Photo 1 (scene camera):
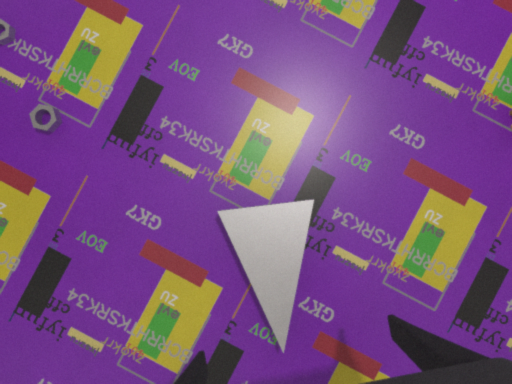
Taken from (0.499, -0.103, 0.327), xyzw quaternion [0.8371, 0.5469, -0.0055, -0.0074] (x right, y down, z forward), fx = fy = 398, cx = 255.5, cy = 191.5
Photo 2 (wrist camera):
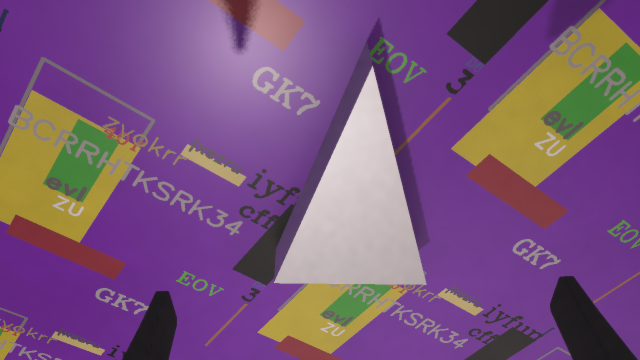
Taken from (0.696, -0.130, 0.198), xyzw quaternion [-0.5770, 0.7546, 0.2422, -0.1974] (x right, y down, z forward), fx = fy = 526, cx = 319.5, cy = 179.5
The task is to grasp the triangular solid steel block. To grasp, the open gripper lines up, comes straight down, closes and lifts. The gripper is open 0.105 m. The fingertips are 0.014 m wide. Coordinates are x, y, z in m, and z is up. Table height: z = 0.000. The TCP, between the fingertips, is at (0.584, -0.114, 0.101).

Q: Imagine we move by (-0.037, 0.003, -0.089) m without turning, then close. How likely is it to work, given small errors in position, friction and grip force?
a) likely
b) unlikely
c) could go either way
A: a

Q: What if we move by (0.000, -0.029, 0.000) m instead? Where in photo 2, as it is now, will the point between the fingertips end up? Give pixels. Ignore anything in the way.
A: (471, 277)

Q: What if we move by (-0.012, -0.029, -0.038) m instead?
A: (443, 218)

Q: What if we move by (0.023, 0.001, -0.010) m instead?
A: (338, 212)

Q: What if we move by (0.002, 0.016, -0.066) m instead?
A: (305, 166)
